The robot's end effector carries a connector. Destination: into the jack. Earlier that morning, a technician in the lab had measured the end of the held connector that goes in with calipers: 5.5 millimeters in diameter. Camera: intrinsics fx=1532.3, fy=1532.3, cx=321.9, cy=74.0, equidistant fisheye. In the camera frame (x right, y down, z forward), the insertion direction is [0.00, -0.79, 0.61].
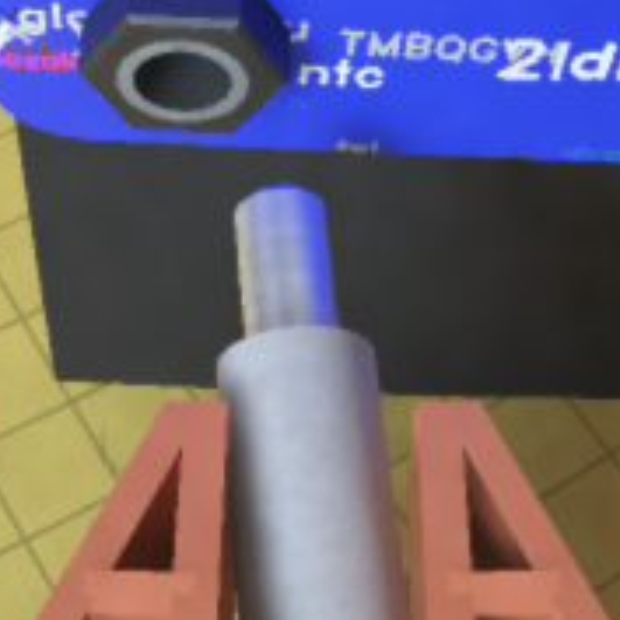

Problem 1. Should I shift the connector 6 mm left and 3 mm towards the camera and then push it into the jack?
Not yet. Tilt the connector's tail end 6° left, pivoting on its tip. Then make that move, and push it straight in.
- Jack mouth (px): [182, 81]
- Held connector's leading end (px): [278, 201]
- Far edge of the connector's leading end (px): [277, 218]
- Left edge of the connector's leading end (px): [247, 203]
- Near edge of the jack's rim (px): [182, 50]
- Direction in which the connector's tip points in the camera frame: [-0.11, -0.79, 0.60]
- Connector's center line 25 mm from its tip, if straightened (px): [272, 594]
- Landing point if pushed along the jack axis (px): [280, 119]
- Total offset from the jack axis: 7 mm
